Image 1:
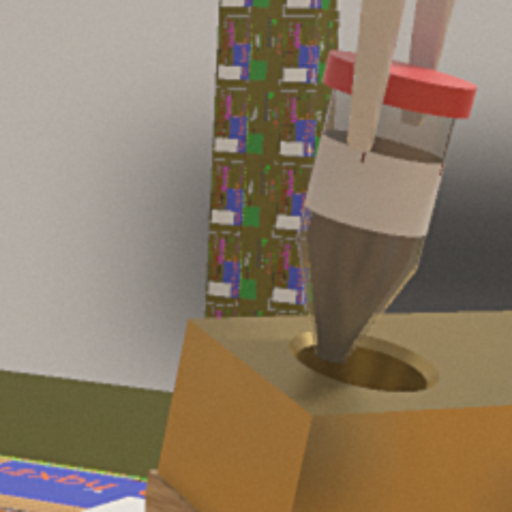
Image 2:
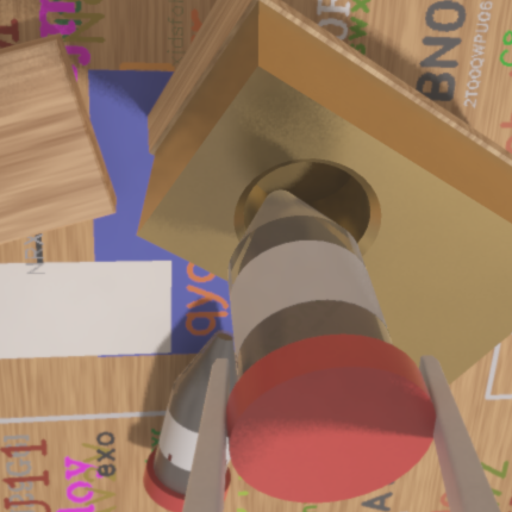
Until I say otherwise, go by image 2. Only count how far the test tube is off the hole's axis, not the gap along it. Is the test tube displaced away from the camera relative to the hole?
No
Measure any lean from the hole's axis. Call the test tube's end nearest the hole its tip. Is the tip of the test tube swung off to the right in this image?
No.
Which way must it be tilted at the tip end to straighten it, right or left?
right
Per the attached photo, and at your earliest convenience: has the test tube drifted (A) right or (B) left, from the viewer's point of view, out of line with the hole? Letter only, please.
B
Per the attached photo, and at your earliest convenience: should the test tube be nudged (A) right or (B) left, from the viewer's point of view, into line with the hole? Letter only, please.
A
